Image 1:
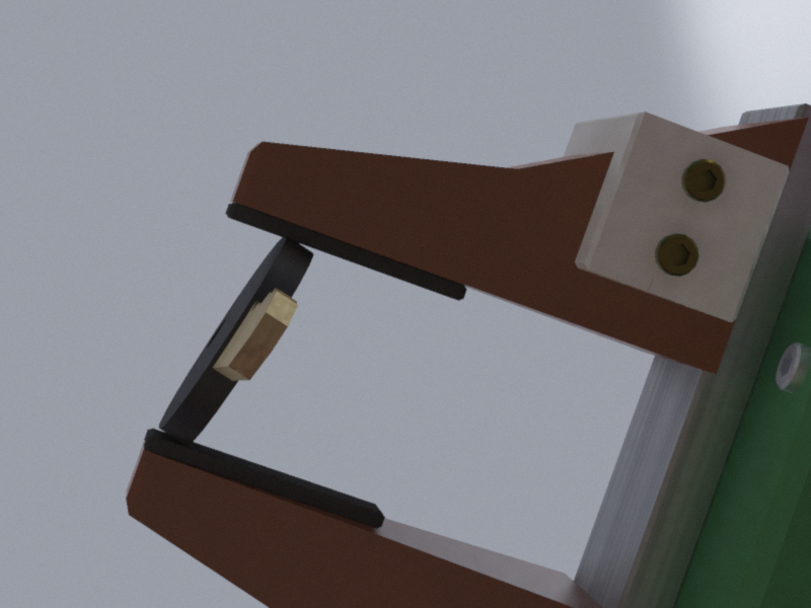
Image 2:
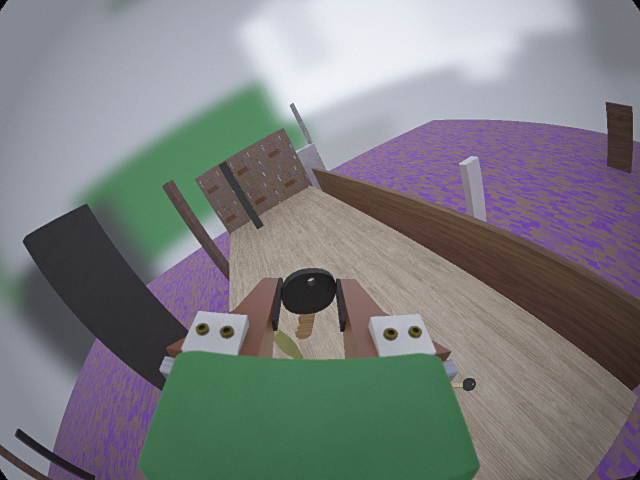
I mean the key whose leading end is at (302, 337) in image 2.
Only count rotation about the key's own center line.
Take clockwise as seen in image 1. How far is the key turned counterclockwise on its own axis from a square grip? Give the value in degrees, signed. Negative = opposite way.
-14

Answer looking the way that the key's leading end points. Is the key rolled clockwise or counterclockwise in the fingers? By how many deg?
counterclockwise, 14°
